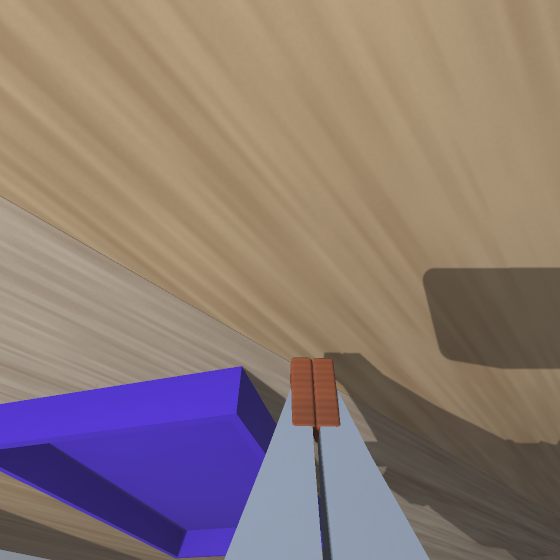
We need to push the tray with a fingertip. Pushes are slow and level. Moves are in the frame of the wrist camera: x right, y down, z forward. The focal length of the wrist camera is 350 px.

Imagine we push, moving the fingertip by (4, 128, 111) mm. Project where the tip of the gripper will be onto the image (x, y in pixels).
(302, 521)

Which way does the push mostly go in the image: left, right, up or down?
down

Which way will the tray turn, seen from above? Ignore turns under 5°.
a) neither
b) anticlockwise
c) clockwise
c
